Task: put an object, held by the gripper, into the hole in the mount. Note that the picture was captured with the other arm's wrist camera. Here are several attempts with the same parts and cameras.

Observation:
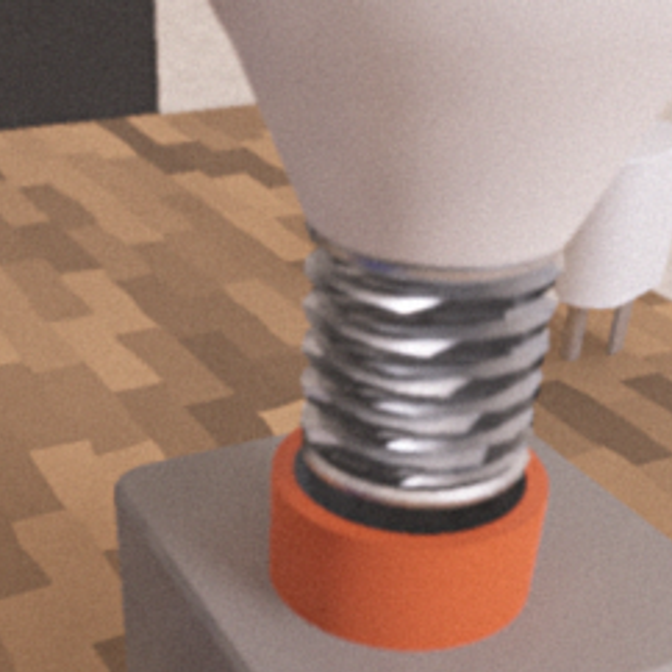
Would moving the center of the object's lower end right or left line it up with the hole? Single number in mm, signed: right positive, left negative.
0
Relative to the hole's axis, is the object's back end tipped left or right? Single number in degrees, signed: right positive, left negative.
0
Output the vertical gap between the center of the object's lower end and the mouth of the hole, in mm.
2 mm

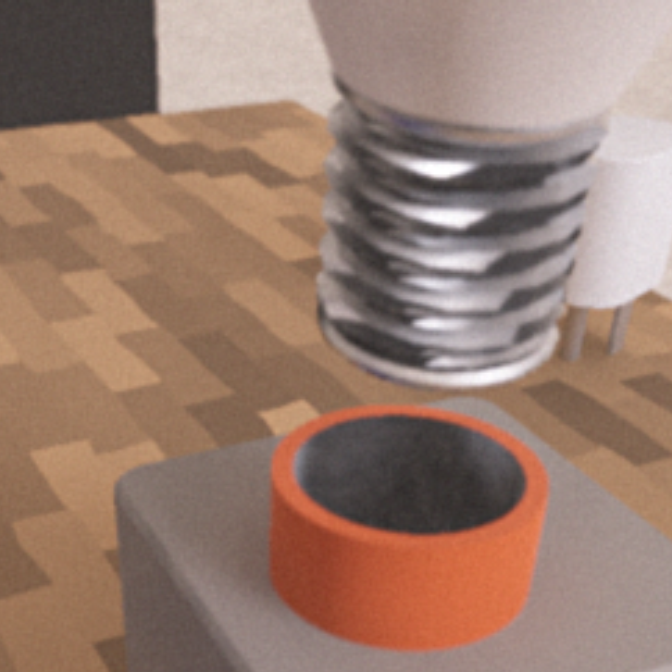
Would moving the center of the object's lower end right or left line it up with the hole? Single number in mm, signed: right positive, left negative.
-1
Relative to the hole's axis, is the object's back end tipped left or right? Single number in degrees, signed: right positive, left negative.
2
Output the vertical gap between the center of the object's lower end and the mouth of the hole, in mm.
16 mm

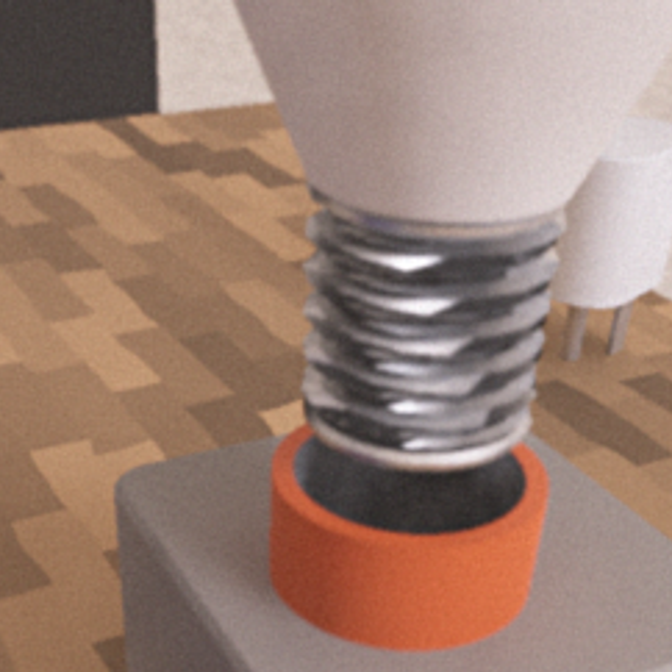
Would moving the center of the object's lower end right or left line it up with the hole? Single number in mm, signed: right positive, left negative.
0
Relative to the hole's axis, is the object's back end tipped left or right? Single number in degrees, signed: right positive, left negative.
0
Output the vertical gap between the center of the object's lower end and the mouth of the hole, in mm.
5 mm

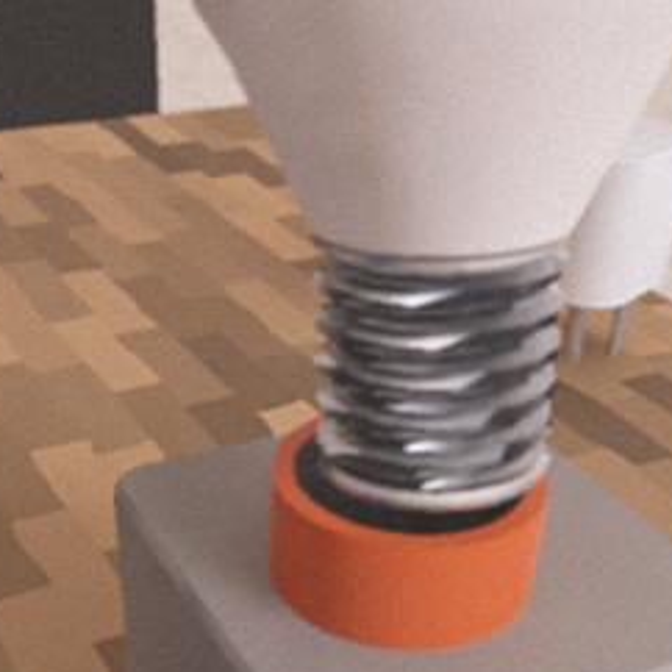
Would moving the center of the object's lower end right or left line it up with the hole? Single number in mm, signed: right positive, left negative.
-2
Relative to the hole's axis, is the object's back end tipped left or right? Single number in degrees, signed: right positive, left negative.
-5
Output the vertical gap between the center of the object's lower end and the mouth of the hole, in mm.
2 mm

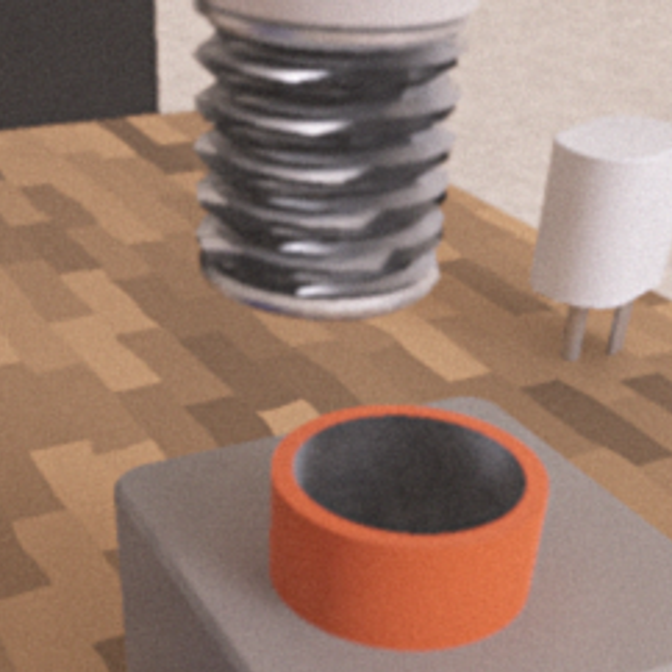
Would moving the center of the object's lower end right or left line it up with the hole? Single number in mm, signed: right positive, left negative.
12
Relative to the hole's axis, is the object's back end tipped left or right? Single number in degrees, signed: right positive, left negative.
1
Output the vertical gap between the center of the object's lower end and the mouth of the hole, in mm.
20 mm

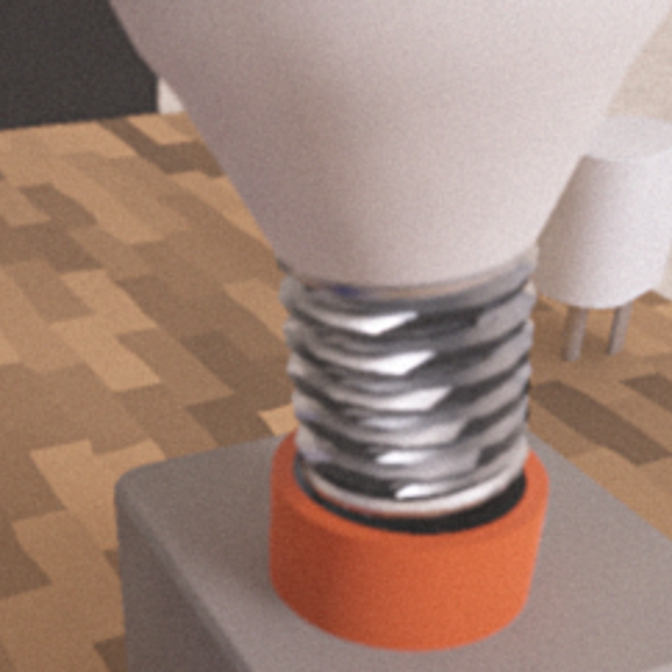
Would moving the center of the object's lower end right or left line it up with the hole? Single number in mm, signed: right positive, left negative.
0
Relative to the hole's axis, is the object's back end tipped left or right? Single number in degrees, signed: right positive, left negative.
-7
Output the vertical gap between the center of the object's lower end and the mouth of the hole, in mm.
2 mm

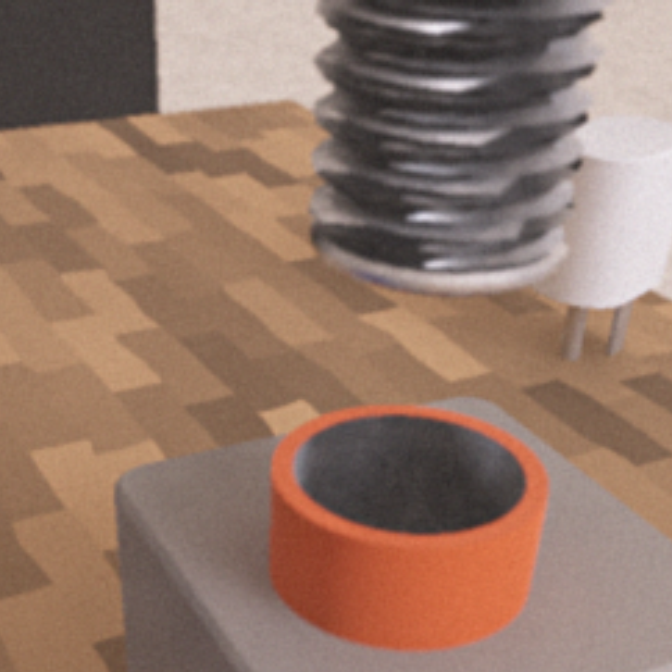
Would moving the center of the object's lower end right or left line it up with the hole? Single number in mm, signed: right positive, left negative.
0
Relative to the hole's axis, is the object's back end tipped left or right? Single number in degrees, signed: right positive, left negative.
0
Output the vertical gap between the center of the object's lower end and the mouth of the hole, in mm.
25 mm

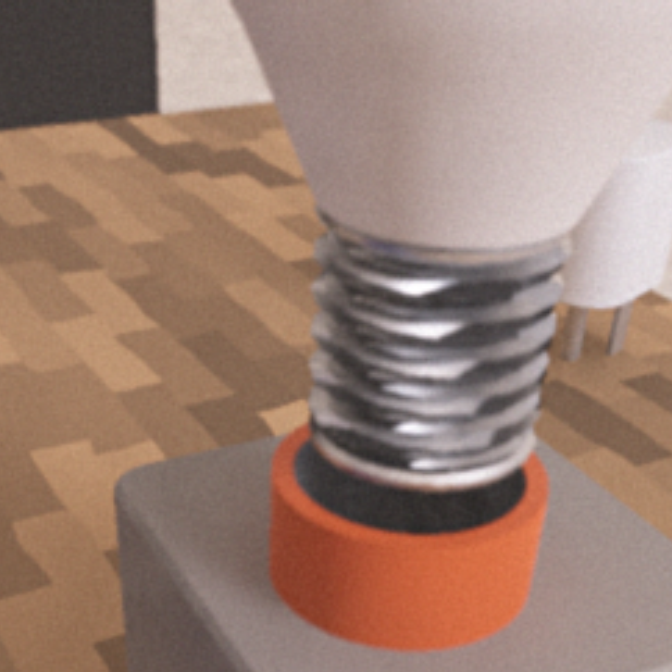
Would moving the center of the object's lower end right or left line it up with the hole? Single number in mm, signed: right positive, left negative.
-1
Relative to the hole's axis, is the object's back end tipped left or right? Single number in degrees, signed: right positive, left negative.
0
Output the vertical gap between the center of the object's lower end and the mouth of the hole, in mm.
3 mm
